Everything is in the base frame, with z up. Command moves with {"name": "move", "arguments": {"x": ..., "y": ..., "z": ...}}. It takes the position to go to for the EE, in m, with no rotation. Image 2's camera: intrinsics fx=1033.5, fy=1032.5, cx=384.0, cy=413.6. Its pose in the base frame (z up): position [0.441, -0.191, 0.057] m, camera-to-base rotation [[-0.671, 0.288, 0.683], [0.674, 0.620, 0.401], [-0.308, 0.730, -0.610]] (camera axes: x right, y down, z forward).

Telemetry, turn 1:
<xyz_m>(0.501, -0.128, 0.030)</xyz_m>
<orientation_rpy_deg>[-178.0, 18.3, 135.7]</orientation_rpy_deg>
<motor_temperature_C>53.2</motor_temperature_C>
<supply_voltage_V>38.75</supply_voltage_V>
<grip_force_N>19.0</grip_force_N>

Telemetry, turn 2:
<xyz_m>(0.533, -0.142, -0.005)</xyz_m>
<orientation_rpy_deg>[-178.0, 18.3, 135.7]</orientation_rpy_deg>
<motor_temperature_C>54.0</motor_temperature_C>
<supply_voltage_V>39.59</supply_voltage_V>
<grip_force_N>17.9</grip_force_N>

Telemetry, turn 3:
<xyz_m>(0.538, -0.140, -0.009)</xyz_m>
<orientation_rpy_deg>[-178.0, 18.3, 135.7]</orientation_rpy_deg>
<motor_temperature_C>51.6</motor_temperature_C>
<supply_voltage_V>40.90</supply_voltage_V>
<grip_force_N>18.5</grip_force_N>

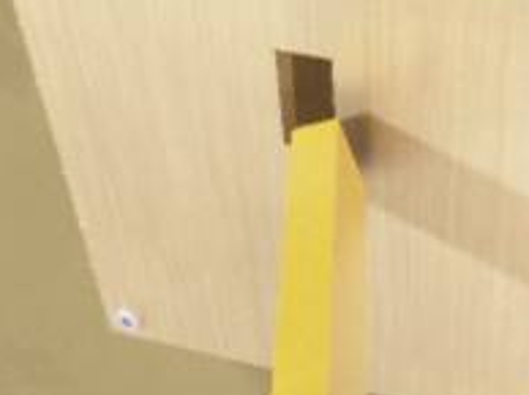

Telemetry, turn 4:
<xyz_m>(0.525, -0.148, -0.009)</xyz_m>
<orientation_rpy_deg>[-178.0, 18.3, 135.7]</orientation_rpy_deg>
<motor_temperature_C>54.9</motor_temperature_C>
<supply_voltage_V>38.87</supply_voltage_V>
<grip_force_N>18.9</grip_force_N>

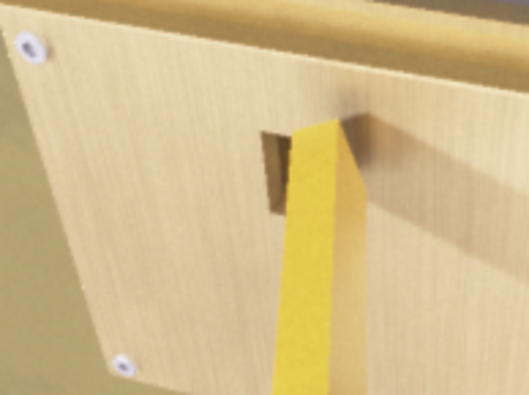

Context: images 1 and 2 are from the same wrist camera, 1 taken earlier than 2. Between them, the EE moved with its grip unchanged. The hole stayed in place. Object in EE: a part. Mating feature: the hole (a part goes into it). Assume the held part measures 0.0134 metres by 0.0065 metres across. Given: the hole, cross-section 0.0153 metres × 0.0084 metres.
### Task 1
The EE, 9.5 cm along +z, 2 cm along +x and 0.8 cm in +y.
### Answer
{"name": "move", "arguments": {"x": 0.545, "y": -0.140, "z": 0.086}}

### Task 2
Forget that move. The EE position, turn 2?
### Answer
(0.533, -0.142, -0.005)

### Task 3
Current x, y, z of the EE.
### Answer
(0.525, -0.148, -0.009)

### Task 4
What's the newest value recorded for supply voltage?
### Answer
38.87 V
